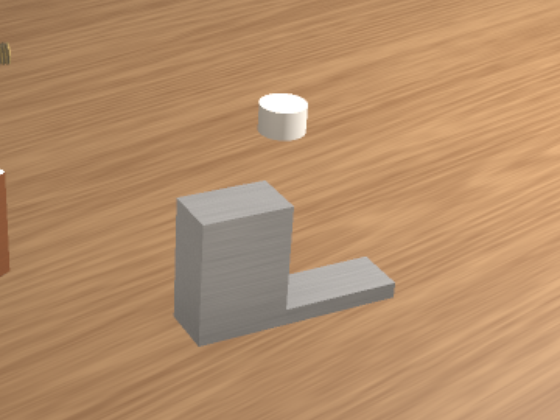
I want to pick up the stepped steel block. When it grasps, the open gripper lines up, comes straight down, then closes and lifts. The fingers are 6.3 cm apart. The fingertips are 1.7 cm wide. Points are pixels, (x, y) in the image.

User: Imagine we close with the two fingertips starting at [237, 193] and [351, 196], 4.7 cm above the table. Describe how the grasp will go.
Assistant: The fingers miss it, and close on air.
